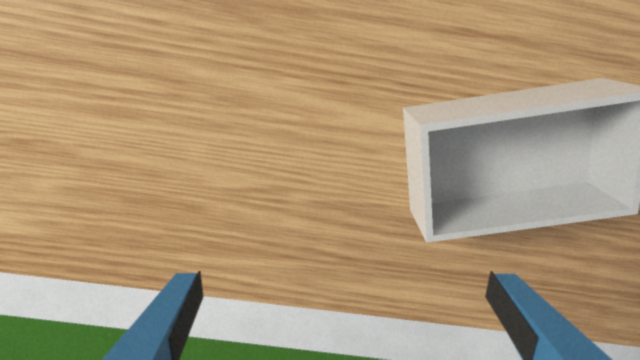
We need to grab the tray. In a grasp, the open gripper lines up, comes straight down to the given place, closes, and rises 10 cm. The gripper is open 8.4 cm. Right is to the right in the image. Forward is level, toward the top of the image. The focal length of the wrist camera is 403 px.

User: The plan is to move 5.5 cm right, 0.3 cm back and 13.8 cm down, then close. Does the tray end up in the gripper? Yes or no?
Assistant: Yes

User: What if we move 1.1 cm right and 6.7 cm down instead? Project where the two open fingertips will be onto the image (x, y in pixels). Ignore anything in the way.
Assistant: (264, 191) and (451, 192)

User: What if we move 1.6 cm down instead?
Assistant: (214, 254) and (468, 255)

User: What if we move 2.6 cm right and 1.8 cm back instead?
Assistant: (292, 331) and (560, 331)

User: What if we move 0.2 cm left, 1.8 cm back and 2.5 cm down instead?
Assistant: (220, 282) and (448, 282)

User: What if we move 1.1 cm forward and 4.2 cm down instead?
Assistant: (227, 192) and (447, 193)

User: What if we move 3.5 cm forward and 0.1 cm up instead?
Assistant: (186, 174) and (509, 176)

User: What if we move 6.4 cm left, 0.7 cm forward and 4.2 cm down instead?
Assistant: (60, 201) and (282, 202)

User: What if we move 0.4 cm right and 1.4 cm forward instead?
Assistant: (210, 243) and (508, 243)
